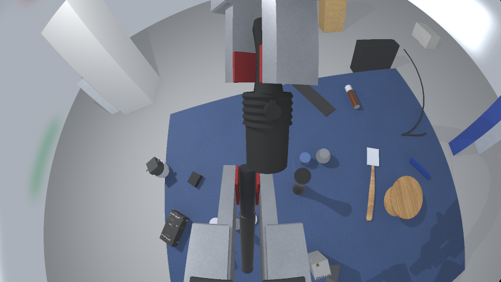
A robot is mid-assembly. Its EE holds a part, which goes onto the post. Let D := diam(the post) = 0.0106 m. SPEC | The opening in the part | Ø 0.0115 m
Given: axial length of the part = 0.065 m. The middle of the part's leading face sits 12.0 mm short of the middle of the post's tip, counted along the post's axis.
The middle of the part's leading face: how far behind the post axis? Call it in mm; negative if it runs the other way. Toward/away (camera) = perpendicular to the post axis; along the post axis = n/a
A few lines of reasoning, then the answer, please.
Leading end at (266, 164), post at (247, 167)
Gap along the axis ≈ 12.0 mm
Pushed straight on, it lands at (265, 184)
Its miss has a component of 16.8 px toward the viewer
Scale that way ≈ 0.92 px/mm
Offset = 16.8 / 0.92 = 18.3 mm
Answer: -18.3

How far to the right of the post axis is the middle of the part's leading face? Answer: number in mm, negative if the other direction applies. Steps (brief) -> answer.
Leading end at (266, 164), post at (247, 167)
Gap along the axis ≈ 12.0 mm
Pushed straight on, it lands at (265, 184)
Its miss has a component of 18.6 px to the right
Scale that way ≈ 1.78 px/mm
Offset = 18.6 / 1.78 = 10.4 mm
Answer: 10.4

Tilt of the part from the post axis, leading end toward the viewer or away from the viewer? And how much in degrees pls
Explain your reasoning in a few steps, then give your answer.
If it were straight, the part would be seen about 62° from end-on
It's seen about 65° from end-on
Its rear end leans 65 - 62 = 3° away from the viewer, so its leading end points toward the viewer
Answer: 3 degrees toward
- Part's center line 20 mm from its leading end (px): (267, 124)
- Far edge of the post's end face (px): (247, 163)
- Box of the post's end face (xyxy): [238, 163, 256, 172]
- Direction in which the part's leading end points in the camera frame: [0.02, 0.95, 0.30]
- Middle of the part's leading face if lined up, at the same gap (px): (247, 149)
